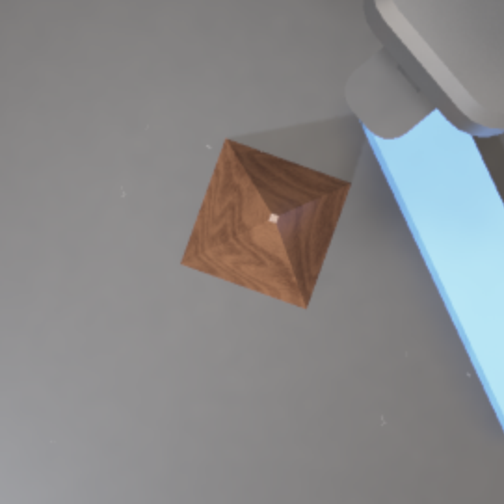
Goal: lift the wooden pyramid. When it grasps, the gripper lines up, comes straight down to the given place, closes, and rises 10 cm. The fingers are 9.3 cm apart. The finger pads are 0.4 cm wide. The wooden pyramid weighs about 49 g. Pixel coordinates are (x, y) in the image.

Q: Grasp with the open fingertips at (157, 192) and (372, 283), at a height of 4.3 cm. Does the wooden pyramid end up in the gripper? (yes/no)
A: yes
